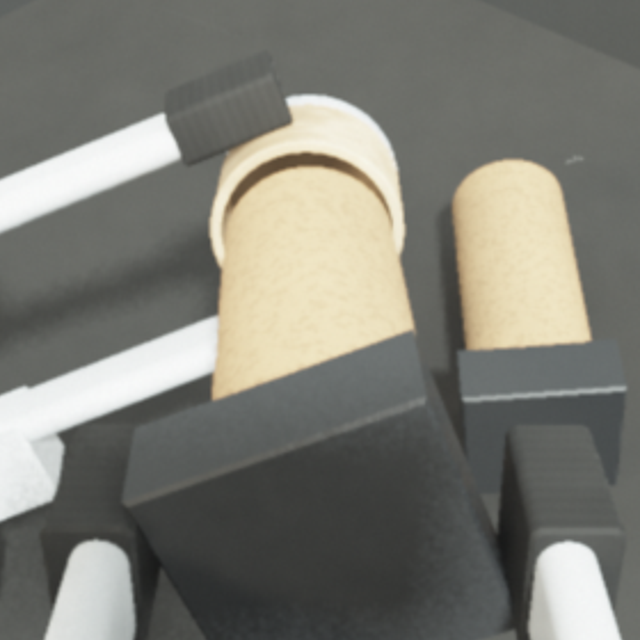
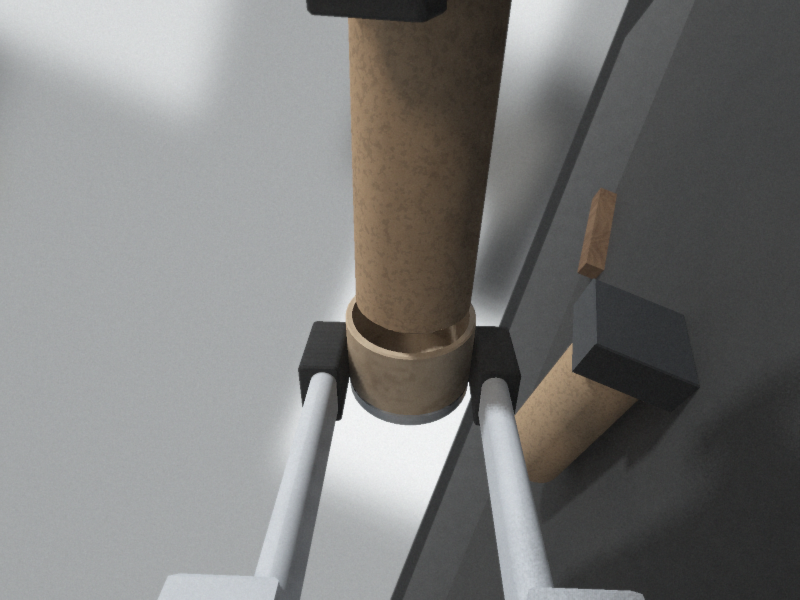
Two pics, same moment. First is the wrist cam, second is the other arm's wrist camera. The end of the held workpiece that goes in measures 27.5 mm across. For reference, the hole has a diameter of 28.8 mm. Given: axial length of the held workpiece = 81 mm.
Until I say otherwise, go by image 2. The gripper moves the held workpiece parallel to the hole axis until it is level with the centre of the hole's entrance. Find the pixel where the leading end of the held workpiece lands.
(412, 311)
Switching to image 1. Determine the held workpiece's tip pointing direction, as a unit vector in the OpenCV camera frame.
[-0.02, -0.52, 0.86]
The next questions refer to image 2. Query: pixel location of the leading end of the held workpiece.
(412, 302)
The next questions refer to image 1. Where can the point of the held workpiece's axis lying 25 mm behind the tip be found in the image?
(313, 315)
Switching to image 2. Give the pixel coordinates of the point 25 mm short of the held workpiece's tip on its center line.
(418, 206)
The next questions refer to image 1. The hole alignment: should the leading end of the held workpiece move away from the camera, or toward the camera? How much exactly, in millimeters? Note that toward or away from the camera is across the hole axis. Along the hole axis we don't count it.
Toward, 0.3 mm
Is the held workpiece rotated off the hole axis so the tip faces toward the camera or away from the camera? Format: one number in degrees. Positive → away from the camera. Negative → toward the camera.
0.0
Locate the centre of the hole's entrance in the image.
(307, 233)
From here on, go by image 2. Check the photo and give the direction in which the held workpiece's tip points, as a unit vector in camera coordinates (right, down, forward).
[-0.03, 0.81, 0.58]
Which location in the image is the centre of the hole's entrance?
(410, 312)
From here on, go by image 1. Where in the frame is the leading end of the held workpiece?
(308, 243)
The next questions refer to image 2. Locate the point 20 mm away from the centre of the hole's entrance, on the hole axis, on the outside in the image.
(412, 242)
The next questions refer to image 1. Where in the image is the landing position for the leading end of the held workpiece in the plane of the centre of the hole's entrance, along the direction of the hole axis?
(309, 235)
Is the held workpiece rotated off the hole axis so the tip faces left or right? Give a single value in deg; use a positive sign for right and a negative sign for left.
-2.6
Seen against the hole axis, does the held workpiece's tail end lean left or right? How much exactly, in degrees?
Right, 2.6°
